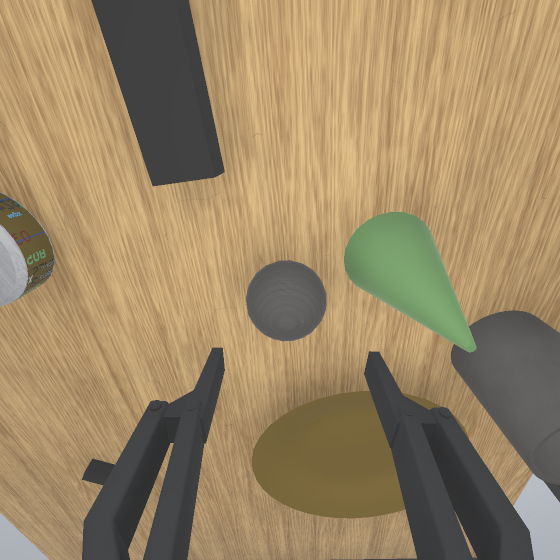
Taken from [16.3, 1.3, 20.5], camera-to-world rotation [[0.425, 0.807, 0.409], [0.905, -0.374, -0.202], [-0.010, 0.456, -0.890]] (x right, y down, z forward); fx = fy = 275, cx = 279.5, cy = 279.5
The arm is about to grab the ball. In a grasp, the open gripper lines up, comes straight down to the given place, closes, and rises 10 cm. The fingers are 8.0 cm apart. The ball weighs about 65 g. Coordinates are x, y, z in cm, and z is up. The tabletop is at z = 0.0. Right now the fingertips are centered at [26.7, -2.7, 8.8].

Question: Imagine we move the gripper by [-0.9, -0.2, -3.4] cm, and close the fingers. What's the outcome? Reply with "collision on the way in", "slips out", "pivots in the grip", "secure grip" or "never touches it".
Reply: slips out

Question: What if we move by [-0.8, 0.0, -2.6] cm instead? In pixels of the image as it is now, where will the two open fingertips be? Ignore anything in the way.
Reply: [225, 322] and [351, 325]

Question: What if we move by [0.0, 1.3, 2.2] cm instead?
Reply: [239, 383] and [405, 387]
